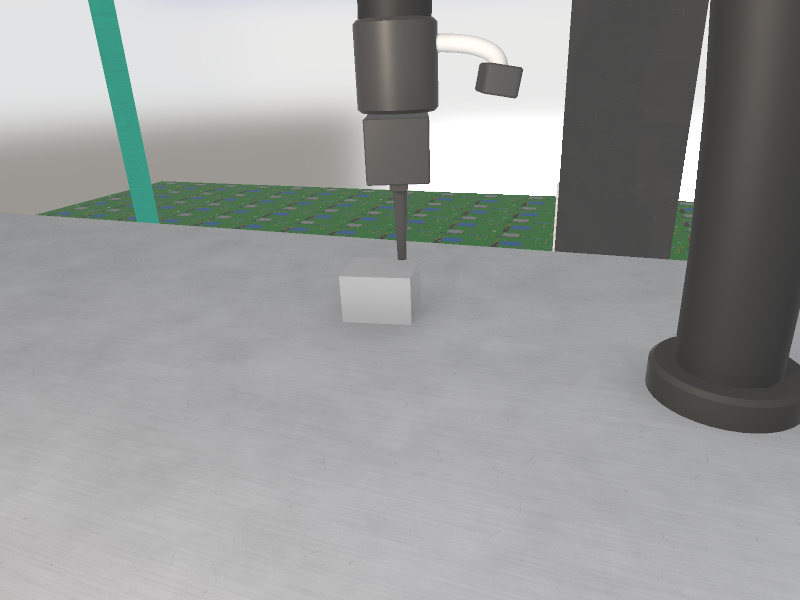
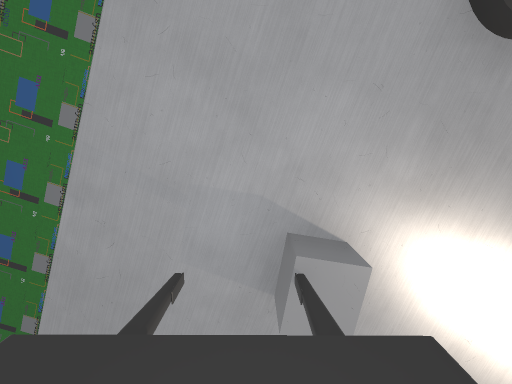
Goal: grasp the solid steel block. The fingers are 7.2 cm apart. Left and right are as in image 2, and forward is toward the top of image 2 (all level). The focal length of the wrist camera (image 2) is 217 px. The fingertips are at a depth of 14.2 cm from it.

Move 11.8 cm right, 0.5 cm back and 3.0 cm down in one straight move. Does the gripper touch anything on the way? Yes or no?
Yes

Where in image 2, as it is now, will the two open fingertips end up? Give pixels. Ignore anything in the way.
(346, 262) and (436, 262)

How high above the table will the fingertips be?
1.2 cm

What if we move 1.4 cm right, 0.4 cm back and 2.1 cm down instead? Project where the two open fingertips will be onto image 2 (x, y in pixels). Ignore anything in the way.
(212, 266) and (308, 266)

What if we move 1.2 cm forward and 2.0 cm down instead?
(192, 246) and (290, 247)
